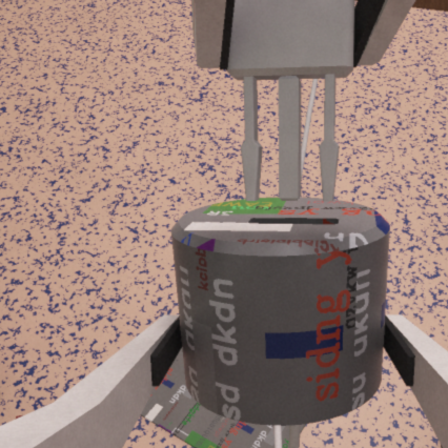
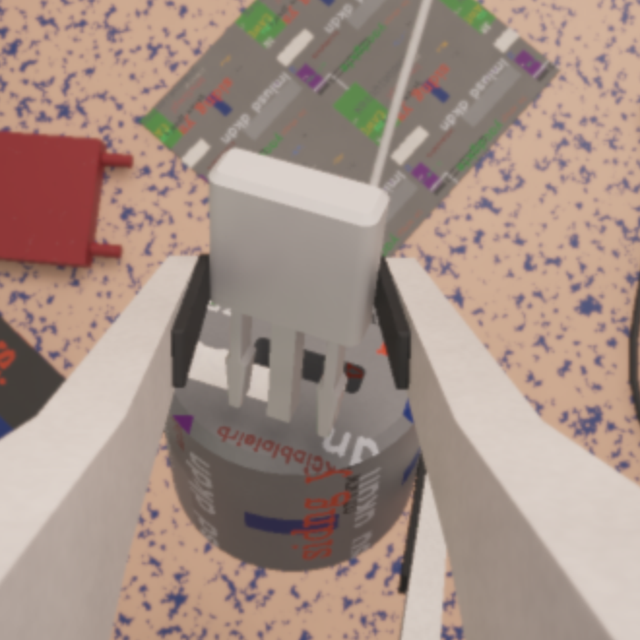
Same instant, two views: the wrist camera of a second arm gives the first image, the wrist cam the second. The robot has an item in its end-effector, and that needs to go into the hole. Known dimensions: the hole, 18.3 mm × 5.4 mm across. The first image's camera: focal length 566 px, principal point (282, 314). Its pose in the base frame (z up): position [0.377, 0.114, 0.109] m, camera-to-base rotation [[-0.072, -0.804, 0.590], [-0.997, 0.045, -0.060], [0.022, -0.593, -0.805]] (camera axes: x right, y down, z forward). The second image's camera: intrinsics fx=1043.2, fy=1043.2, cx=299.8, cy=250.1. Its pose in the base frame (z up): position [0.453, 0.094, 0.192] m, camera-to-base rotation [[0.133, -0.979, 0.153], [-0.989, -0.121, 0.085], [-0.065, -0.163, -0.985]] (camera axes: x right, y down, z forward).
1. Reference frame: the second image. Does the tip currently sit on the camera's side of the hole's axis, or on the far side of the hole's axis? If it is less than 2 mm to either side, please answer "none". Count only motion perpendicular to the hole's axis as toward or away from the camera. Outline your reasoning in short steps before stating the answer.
The second image: tip at (282, 410), hole at (306, 364)
The first image: tip at (290, 200), hole at (293, 220)
Let g be the gap along the axis, d the offset away from the second image's camera, and s the offset to the right in the second image
s ≈ -3.4 mm
In the second image it looks -6.7 mm out along the axis: 0.56 g + 0.83 d + 0.02 s = -6.7
In the first image it looks 3.6 mm out along the axis: 0.97 g + 0.22 d + 0.05 s = 3.6
Solving: g = 6.7 mm, d = -12.5 mm
=> camera's side
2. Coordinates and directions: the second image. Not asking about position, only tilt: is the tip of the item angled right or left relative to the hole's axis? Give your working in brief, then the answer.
Tip at (282, 410)
30 mm back along its center line: (293, 258)
If it were straight, that would be at (283, 281)
The difference has a component of 9.9 px right
At about 8.14 px/mm, that's 9.9 / 8.14 = 1.2 mm
Its tail end leans asin(1.2 / 30) = 2° that way, so its tip points left
=> left
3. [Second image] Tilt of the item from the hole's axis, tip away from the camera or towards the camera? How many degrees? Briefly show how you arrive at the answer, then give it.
Tip at (282, 410)
30 mm back along its center line: (293, 258)
If it were straight, that would be at (283, 281)
The difference has a component of 24.3 px away from the camera
At about 6.32 px/mm, that's 24.3 / 6.32 = 3.8 mm
Its tail end leans asin(3.8 / 30) = 7° that way, so its tip points towards the camera
=> 7 degrees towards
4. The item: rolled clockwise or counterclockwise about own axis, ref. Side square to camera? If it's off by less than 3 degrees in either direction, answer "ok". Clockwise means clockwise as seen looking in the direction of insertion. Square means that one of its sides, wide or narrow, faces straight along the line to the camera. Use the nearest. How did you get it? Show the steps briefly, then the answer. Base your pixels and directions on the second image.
Across its tip, its midline runs from (234, 394) to (333, 427)
Square to the camera, that would run from (229, 407) to (336, 414)
So it's rolled about 18° clockwise
=> clockwise
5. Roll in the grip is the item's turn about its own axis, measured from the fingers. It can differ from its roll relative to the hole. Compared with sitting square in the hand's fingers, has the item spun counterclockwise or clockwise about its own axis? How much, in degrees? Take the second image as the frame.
21 degrees clockwise
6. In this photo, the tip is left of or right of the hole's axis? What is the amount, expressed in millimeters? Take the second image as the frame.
3.4 mm left
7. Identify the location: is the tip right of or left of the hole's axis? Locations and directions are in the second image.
left
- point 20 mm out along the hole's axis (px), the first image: (292, 116)
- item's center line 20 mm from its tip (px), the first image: (289, 79)
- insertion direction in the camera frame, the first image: [0.02, 0.92, 0.39]
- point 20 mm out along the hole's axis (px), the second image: (309, 285)
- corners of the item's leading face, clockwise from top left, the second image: (239, 384), (337, 417), (328, 438), (228, 404)
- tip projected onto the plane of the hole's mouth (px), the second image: (282, 434)
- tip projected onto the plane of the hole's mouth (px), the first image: (290, 237)
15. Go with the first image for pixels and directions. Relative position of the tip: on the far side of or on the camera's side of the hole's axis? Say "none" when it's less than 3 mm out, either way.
camera's side
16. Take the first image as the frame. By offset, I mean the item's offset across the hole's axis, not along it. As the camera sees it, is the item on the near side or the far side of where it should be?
the near side
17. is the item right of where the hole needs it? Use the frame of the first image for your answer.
no
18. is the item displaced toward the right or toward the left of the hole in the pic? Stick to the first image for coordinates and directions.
toward the left
